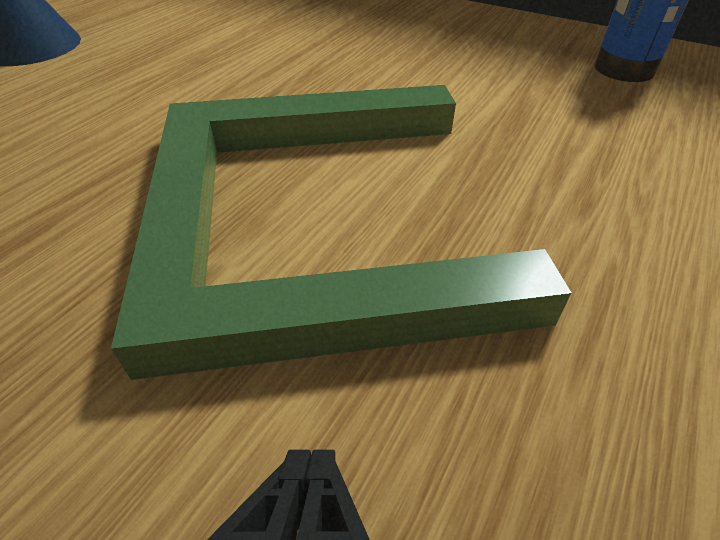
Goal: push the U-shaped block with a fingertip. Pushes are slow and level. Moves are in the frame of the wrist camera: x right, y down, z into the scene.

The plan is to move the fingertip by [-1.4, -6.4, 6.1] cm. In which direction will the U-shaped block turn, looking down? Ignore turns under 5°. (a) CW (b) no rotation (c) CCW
b

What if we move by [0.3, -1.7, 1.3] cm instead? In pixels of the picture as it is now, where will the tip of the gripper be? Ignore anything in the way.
[326, 399]
